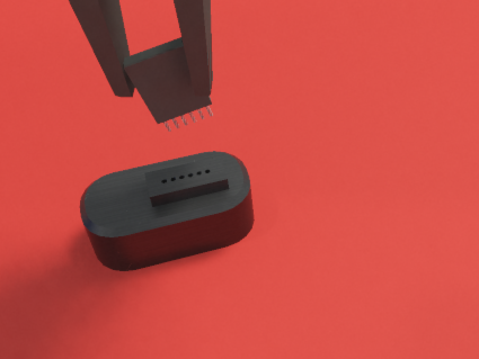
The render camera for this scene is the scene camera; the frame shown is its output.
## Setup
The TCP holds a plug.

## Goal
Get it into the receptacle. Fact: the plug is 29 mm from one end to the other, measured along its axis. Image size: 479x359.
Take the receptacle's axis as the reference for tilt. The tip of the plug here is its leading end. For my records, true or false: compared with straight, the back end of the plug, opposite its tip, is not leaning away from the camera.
True
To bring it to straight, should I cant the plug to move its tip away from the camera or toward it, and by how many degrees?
Tip toward the camera, 6°
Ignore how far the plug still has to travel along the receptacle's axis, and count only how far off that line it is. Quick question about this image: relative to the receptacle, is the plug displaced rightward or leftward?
It's displaced rightward.
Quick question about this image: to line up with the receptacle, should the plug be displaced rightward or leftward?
It should be displaced leftward.
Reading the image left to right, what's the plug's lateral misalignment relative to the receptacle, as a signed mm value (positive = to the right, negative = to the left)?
+4.3 mm
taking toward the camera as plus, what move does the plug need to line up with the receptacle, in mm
+8.6 mm
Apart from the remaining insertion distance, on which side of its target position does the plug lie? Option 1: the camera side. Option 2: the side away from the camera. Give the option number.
2
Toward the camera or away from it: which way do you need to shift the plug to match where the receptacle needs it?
Toward
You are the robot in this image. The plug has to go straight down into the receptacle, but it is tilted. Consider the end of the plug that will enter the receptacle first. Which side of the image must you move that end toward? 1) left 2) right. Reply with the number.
1
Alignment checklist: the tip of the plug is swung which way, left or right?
right
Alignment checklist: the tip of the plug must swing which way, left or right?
left
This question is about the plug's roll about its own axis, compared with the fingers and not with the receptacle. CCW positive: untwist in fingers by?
-17°
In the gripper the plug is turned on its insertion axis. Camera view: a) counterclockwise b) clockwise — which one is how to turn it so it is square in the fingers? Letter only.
b
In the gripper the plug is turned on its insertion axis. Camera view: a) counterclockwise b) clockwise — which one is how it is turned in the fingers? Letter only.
a
